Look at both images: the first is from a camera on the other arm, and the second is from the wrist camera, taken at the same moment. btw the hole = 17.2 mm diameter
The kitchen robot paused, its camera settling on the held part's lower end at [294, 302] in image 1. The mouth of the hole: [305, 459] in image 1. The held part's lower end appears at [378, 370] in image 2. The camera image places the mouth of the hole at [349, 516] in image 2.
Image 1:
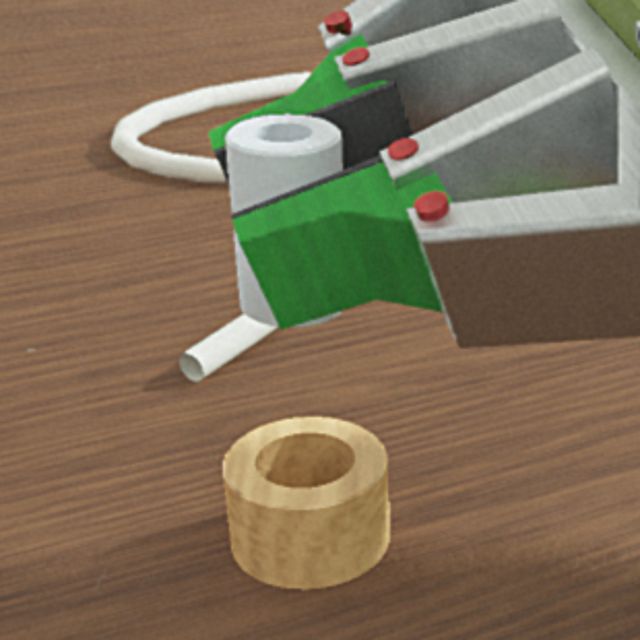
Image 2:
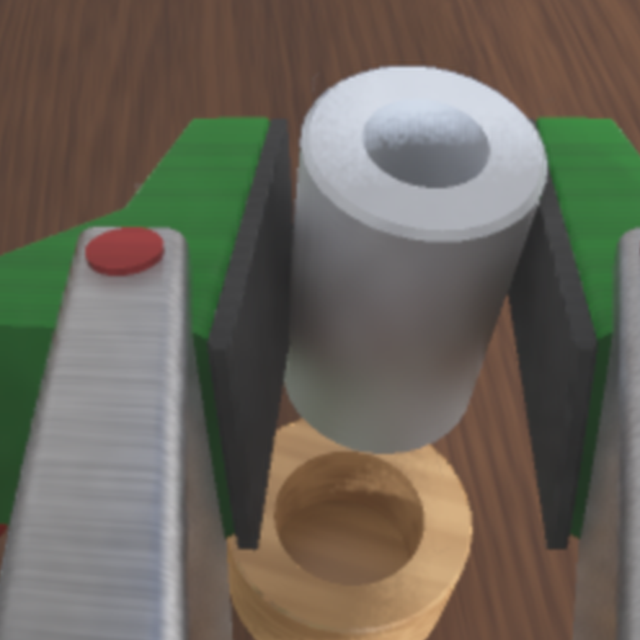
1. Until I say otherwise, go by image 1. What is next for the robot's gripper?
It's lined up and straight, so guide it straight in.
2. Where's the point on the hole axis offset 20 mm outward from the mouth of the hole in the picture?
[298, 358]
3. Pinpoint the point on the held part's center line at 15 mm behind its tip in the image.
[288, 214]
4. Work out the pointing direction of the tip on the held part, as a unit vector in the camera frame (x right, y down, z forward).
[-0.02, 0.84, 0.54]
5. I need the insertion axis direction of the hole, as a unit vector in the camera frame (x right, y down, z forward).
[-0.01, 0.84, 0.54]
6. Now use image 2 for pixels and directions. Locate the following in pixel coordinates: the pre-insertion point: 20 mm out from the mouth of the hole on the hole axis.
[368, 428]
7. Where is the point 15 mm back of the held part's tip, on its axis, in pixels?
[401, 263]
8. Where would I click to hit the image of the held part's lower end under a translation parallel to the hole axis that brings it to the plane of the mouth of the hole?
[348, 516]
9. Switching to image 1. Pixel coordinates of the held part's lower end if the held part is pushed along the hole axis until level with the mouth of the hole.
[305, 459]
